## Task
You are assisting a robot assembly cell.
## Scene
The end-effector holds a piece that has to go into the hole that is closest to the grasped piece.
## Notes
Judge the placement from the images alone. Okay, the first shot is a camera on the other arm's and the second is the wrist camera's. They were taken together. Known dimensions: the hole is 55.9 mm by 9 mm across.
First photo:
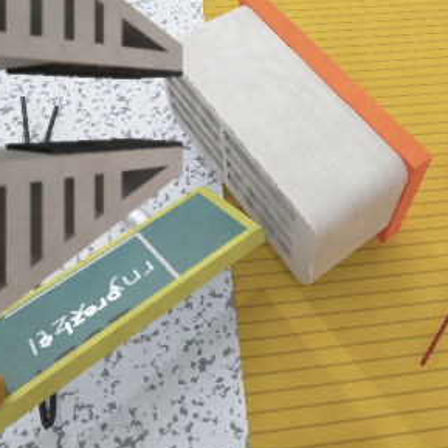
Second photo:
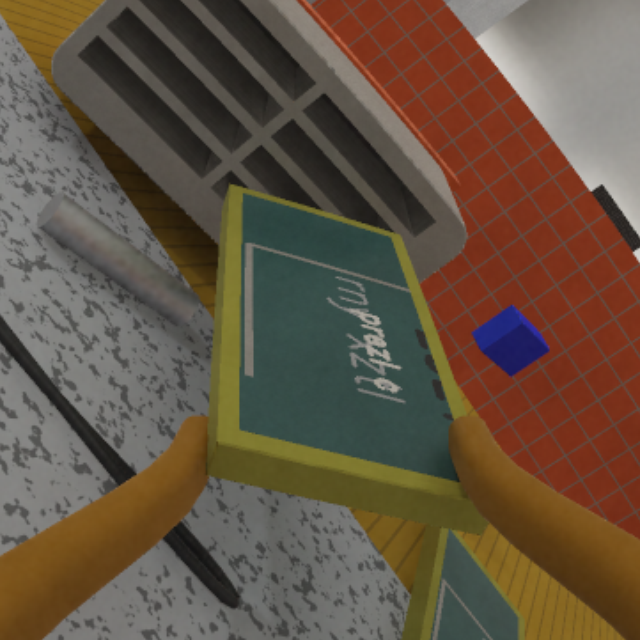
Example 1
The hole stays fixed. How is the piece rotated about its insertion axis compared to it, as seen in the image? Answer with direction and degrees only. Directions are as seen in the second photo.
counterclockwise 30 degrees
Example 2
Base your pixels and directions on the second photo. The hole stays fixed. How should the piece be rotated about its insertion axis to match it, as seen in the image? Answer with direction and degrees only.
clockwise 30 degrees
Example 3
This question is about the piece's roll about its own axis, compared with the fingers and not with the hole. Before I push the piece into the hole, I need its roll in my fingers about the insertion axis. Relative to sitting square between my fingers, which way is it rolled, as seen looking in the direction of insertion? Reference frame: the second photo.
Clockwise
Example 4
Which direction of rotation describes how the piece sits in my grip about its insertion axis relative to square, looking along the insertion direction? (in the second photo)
Clockwise
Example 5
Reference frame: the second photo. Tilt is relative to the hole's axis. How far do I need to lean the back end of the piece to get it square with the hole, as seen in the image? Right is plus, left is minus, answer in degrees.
-3°
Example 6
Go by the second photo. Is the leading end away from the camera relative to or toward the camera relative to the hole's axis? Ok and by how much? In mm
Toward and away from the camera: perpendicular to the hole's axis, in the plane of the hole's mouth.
toward, 4 mm
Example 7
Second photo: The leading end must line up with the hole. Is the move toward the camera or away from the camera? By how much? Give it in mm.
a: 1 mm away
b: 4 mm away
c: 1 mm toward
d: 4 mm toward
b
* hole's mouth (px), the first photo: (257, 201)
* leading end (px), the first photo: (232, 209)
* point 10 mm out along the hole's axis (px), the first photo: (241, 212)
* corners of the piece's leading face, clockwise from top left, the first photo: (203, 184), (261, 225), (266, 239), (208, 196)
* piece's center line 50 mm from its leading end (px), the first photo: (140, 271)
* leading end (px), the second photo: (312, 220)
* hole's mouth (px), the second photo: (309, 215)
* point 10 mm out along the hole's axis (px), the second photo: (309, 227)
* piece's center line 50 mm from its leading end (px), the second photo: (325, 294)
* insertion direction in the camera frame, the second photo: [-0.02, -0.59, 0.81]
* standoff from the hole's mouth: 13 mm
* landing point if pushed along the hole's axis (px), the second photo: (312, 204)
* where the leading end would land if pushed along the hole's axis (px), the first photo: (255, 195)
